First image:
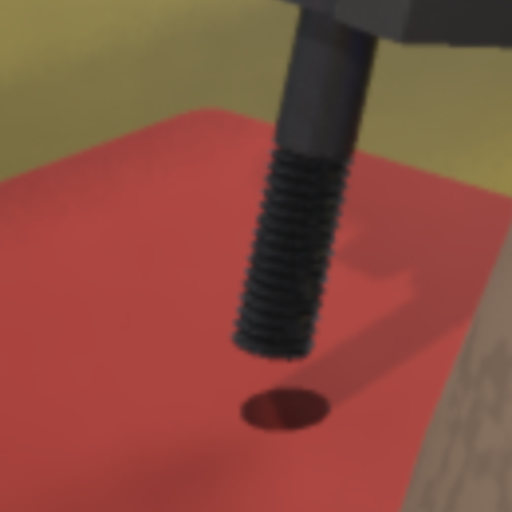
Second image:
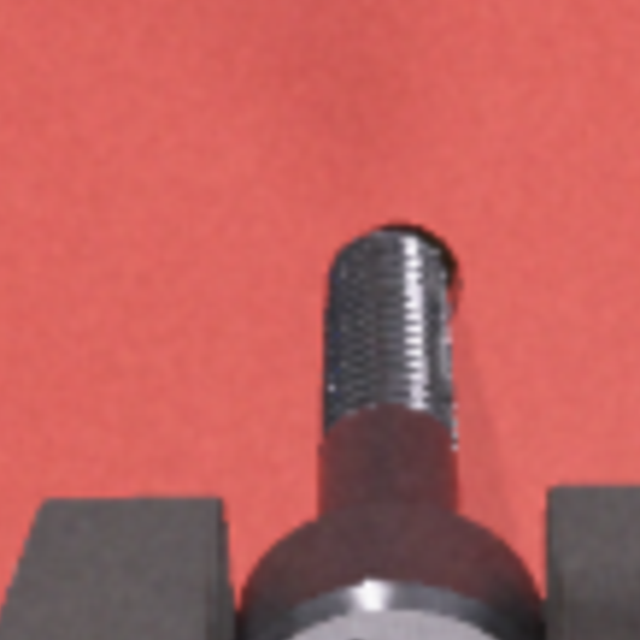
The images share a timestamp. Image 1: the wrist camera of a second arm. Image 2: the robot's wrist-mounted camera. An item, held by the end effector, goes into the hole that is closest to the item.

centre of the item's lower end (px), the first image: (271, 347)
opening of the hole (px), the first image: (285, 409)
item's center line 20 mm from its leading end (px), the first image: (314, 142)
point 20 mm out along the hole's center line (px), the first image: (282, 216)
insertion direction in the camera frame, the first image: [-0.03, 0.96, 0.27]
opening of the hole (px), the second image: (399, 285)
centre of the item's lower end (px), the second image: (385, 281)
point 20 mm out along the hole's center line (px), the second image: (411, 377)
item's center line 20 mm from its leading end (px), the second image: (388, 465)
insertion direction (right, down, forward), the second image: [-0.05, -0.31, 0.95]
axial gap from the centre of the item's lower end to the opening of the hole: 7.8 mm
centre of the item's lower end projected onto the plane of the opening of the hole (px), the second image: (382, 250)
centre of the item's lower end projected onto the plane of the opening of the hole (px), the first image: (272, 422)
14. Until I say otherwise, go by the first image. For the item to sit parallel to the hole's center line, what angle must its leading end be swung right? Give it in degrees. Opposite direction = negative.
12
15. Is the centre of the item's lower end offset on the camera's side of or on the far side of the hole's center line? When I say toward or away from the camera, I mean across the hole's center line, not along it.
camera's side
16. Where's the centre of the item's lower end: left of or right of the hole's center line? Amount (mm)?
1.2 mm left
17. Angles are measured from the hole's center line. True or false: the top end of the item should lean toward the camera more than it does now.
True
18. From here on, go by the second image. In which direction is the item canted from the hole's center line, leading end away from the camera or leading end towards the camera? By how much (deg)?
15° towards
